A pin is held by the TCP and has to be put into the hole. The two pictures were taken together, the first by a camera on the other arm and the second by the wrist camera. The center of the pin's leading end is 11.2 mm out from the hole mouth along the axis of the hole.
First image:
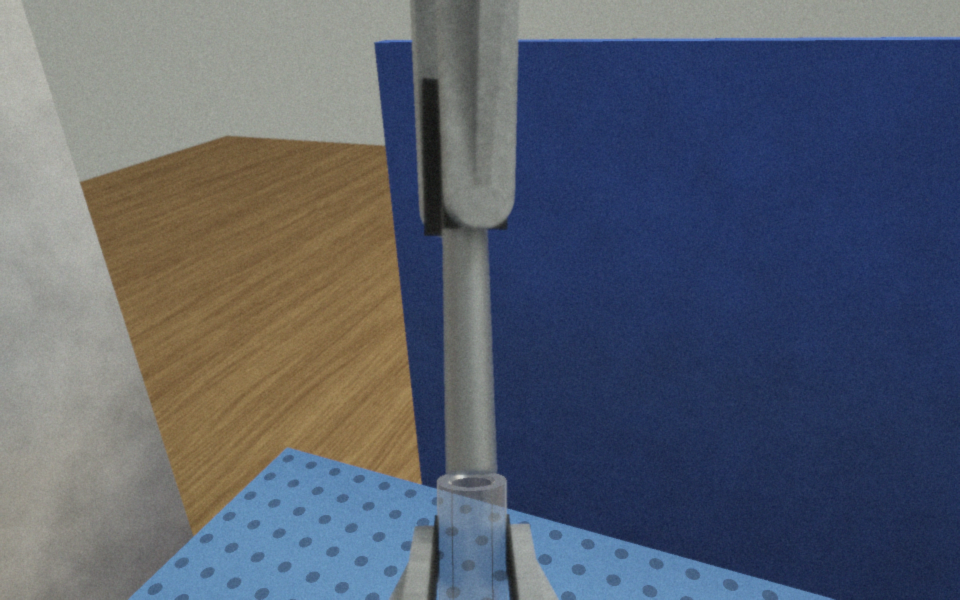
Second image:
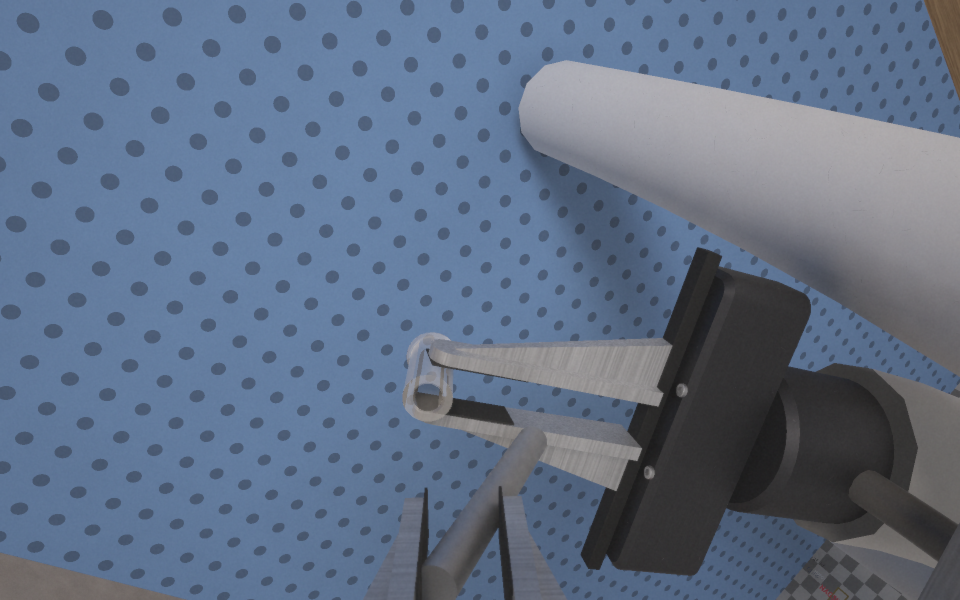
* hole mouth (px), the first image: [471, 480]
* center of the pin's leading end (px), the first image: [471, 472]
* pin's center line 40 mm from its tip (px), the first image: [465, 266]
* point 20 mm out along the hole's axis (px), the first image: [470, 393]
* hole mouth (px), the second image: [427, 398]
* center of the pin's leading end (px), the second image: [532, 440]
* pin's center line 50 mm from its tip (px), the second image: [480, 519]
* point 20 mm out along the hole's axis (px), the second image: [424, 426]
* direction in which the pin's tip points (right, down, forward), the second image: [0.32, -0.17, 0.93]
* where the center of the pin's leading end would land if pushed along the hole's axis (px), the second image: [528, 424]
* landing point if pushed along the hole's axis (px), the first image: [472, 534]
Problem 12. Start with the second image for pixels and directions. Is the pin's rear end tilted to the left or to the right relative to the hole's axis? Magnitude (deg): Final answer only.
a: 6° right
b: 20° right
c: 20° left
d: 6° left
c
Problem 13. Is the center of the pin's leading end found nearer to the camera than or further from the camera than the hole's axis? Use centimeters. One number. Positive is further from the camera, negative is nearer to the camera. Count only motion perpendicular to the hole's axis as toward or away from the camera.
1.1
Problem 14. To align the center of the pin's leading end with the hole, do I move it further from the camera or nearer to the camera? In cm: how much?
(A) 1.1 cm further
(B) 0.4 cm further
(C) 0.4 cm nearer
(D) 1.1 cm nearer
D
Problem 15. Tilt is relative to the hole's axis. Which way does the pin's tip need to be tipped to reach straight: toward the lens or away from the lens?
Toward the lens, by 6°.
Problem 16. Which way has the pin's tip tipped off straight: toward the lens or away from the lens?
Away from the lens, by 6°.
